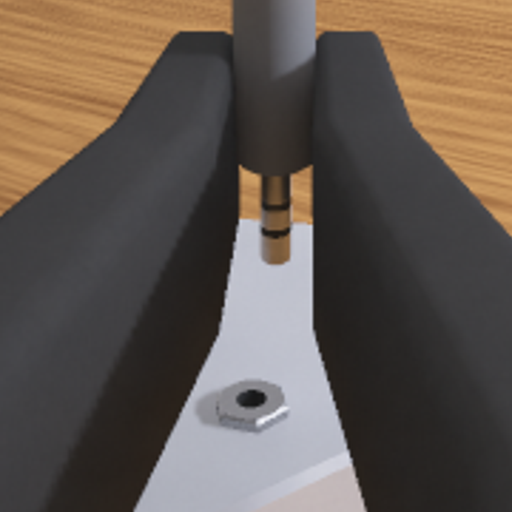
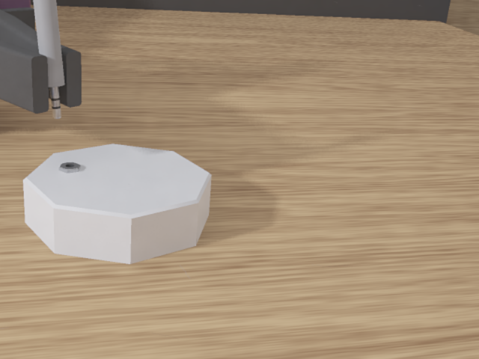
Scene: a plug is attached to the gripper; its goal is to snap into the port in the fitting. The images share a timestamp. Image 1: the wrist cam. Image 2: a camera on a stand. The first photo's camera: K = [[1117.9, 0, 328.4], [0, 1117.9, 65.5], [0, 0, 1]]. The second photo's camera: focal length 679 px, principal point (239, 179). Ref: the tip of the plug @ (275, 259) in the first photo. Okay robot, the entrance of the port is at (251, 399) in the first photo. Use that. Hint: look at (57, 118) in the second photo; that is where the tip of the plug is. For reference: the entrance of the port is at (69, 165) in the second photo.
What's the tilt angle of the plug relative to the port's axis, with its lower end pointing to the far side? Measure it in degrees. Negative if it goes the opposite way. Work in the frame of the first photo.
7
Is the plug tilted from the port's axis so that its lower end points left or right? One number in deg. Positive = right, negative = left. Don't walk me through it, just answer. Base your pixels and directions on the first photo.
0
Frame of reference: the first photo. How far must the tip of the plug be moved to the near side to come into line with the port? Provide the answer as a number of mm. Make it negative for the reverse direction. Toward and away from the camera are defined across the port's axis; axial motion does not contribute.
-3.5
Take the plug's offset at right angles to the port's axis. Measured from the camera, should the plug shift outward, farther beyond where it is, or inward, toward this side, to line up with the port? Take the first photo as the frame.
Outward
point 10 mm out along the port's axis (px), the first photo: (249, 329)
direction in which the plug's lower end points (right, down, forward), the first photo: [-0.01, 0.90, 0.43]
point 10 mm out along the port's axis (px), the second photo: (69, 144)
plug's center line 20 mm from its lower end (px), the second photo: (52, 70)
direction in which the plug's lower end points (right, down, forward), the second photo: [0.02, 0.95, 0.32]
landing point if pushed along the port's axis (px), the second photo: (58, 165)
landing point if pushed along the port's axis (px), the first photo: (278, 415)
